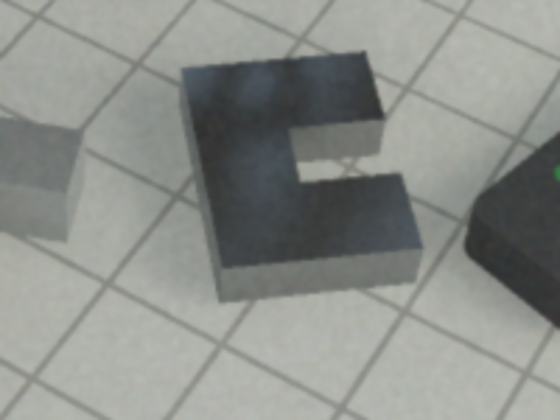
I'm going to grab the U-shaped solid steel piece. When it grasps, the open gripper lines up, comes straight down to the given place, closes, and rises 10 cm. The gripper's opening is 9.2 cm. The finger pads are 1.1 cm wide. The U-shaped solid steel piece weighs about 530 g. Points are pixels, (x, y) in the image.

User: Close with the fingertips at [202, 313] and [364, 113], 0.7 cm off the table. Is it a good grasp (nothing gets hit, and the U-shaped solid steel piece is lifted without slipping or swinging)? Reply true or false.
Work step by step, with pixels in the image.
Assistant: Way in: a finger hits the U-shaped solid steel piece at [379, 96].
Answer: false
